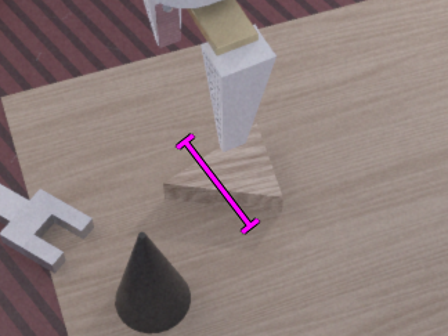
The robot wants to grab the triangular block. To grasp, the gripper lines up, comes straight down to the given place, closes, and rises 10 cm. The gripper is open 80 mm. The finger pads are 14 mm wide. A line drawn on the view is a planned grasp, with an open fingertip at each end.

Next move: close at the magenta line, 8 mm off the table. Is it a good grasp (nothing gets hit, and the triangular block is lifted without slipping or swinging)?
Yes
